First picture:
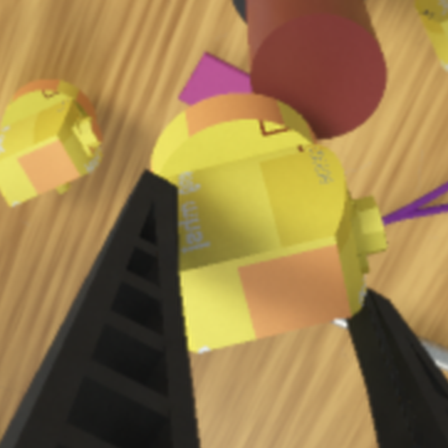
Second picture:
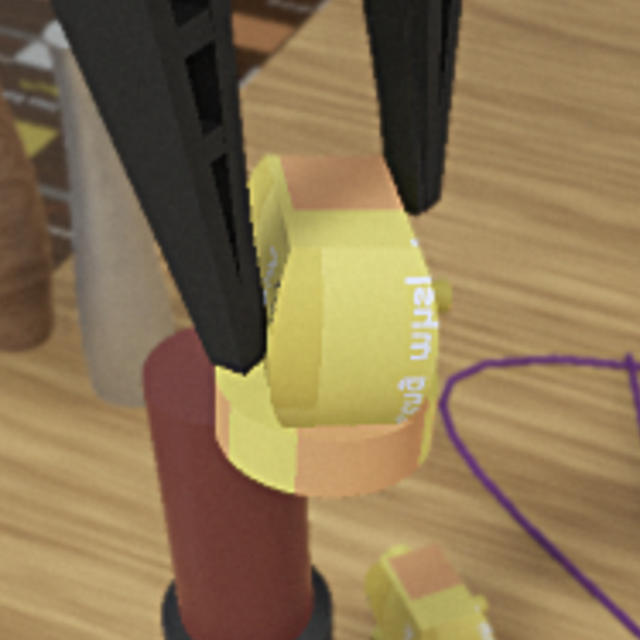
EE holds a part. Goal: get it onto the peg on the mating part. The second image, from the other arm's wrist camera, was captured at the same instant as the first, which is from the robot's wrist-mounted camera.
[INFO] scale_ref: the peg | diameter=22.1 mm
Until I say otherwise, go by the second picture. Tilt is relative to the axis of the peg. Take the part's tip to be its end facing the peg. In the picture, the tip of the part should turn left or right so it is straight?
right
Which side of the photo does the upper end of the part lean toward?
The right.
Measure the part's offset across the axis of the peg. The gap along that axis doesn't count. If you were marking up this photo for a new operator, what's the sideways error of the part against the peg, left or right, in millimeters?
Right, 13.1 mm
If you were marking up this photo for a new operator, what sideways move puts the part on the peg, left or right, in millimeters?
Left, 13.1 mm
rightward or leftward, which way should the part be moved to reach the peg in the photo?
leftward
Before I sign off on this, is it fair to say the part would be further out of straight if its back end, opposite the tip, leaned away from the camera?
Yes
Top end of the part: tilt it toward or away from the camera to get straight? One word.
toward
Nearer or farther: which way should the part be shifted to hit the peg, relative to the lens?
Farther
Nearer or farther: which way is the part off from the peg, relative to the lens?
Nearer
